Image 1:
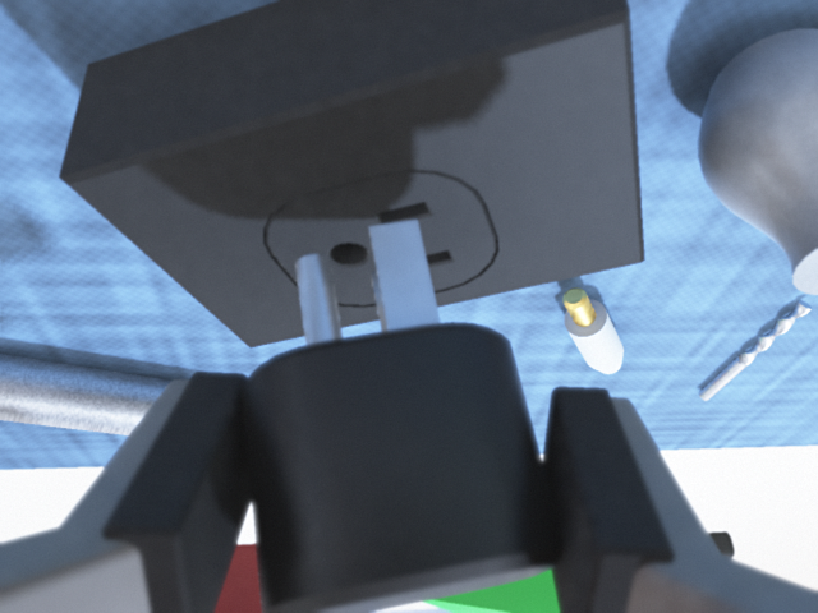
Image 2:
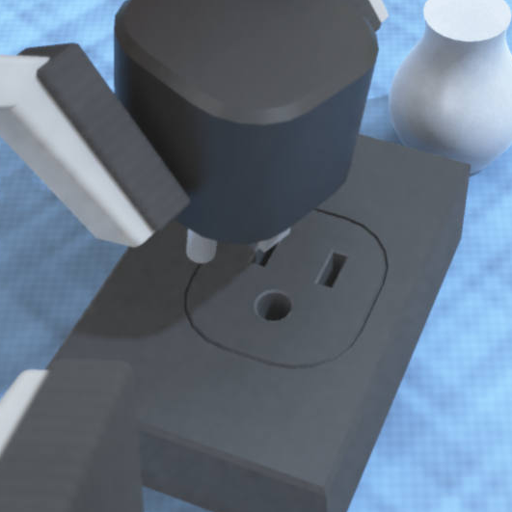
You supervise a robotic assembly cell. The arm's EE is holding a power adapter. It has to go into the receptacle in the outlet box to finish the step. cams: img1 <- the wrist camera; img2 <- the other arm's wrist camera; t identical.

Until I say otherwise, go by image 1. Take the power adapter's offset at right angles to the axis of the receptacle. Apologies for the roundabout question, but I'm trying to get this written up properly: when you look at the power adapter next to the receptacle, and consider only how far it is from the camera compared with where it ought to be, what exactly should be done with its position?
Move it farther from the camera

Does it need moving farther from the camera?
Yes.

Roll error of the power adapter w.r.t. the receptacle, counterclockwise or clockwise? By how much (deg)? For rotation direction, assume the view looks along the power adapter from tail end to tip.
18° clockwise

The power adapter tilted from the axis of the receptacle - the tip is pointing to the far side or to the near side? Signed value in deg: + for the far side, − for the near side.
-7

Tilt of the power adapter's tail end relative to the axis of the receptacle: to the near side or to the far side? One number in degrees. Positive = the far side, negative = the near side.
7

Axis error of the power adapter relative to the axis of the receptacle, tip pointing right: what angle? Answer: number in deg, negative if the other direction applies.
-7

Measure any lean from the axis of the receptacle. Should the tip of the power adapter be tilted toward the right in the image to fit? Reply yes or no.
yes

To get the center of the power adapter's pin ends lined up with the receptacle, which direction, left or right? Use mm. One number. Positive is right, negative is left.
4.2

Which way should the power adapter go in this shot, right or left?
It should go right.
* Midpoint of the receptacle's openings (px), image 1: (384, 247)
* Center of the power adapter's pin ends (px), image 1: (355, 253)
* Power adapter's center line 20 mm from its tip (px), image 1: (380, 391)
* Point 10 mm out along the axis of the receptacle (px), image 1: (387, 301)
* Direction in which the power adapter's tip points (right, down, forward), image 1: [-0.19, -0.89, 0.41]
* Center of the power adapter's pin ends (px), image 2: (225, 235)
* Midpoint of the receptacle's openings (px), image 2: (287, 279)
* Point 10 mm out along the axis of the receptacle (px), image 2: (284, 243)
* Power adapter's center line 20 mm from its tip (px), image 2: (235, 151)
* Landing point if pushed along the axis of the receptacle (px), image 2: (230, 265)
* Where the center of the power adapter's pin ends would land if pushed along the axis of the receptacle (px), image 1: (354, 207)

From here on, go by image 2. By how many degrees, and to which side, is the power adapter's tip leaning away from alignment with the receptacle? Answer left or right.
10 degrees, left

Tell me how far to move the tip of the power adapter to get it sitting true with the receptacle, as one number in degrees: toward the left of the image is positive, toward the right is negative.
-10°
